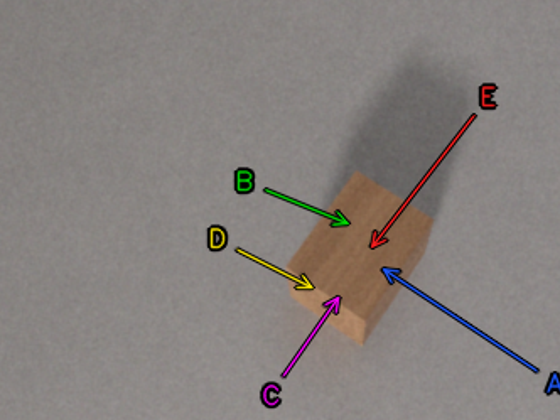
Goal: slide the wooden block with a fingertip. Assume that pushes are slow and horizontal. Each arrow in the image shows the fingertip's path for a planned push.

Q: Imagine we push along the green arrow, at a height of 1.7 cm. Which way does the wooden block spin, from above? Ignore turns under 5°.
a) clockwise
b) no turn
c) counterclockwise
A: a

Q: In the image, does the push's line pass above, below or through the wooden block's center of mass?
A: Above it

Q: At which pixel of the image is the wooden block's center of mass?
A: [359, 259]

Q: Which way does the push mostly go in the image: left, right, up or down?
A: right

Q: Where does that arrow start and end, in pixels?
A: From [265, 190] to [347, 223]
